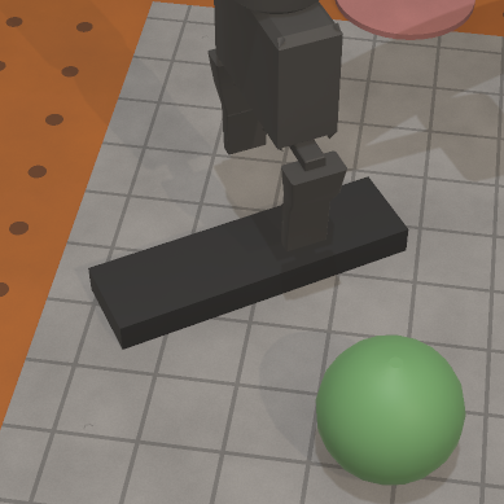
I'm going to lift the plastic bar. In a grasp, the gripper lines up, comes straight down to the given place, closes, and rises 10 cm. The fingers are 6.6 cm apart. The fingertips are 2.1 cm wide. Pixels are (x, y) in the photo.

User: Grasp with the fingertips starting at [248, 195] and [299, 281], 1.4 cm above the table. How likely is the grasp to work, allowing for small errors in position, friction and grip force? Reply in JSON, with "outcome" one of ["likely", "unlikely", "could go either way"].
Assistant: {"outcome": "could go either way"}
